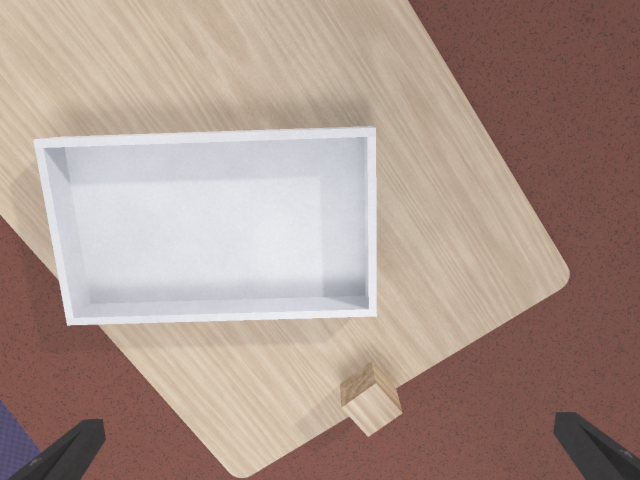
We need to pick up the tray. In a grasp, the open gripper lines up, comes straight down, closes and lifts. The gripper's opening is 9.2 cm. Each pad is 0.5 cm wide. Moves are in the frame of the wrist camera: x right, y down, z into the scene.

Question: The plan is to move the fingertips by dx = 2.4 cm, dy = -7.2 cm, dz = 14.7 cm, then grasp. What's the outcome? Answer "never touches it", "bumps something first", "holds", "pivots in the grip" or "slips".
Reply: holds
